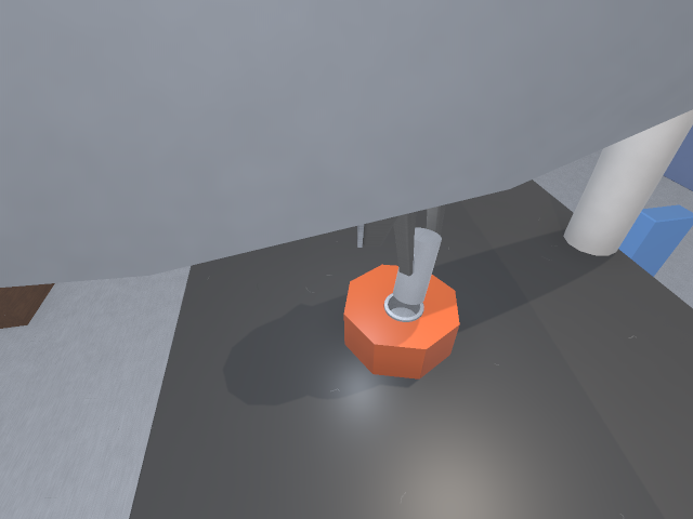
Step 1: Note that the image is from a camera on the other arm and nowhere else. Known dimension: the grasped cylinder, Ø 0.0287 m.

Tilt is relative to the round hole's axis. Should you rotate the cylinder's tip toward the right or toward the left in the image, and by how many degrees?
Toward the right, 5°
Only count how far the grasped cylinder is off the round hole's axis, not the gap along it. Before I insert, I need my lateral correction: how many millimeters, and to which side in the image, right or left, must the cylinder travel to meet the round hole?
2.8 mm, left
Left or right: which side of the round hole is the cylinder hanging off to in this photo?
right
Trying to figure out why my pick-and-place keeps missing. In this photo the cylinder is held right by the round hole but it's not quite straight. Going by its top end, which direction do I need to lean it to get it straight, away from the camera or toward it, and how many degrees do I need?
Toward the camera, 11°
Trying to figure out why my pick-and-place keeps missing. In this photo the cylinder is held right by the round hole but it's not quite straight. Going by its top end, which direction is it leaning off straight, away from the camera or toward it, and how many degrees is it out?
Away from the camera, 11°
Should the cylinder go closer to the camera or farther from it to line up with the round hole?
Closer
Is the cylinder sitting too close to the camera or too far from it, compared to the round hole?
Too far
